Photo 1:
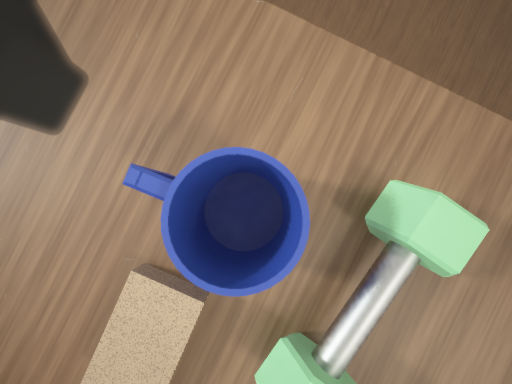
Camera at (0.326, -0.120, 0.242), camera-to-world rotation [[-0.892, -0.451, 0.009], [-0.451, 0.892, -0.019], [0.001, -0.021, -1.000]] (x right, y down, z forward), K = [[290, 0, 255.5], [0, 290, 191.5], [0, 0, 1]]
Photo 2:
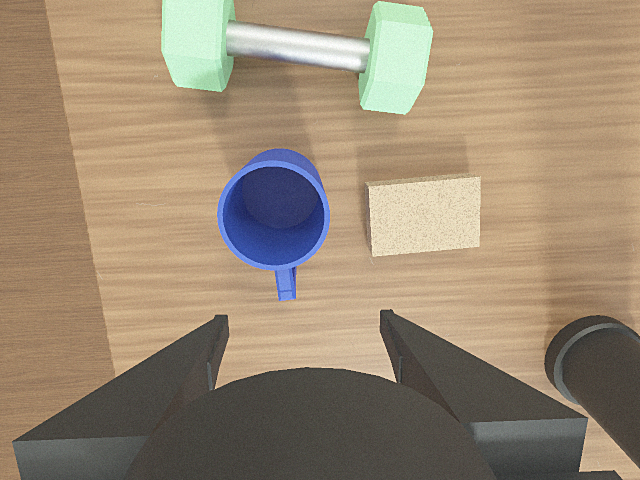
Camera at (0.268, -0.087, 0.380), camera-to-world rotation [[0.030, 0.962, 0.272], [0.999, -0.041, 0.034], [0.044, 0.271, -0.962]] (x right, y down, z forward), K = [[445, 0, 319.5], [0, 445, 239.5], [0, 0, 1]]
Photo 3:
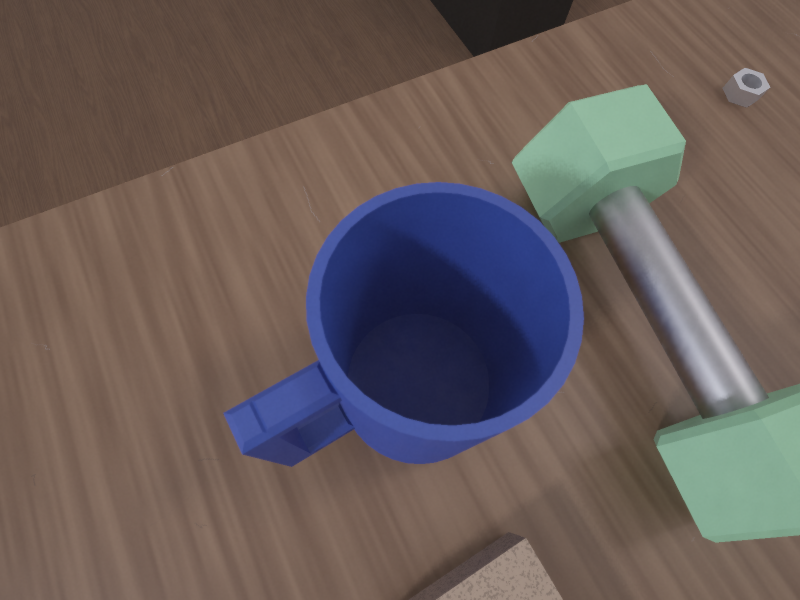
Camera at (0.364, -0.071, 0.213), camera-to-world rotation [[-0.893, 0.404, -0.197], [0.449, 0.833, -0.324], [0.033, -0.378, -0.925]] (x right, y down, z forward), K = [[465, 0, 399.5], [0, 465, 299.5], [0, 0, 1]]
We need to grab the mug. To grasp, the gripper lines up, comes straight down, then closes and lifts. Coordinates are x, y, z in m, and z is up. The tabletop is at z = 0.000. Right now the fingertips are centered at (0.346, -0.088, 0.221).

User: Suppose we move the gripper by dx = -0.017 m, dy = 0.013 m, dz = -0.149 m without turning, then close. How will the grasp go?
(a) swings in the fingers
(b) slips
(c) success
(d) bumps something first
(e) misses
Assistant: c

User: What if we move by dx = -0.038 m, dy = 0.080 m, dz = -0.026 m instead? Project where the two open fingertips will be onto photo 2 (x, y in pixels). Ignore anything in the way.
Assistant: (419, 209) and (554, 206)

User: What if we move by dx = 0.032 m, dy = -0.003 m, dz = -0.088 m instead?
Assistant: (251, 308) and (349, 305)

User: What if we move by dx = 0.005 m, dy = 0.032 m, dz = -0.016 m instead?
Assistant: (311, 315) and (447, 310)

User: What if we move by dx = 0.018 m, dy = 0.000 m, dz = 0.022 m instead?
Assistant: (223, 402) and (390, 395)

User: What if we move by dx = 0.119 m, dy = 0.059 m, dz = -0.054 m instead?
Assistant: (362, 463) and (461, 458)

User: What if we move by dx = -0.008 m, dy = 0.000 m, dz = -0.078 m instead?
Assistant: (249, 248) and (355, 245)

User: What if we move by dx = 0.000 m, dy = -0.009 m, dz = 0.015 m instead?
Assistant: (196, 346) and (362, 340)

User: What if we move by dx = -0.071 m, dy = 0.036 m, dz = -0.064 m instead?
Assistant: (309, 128) and (429, 127)
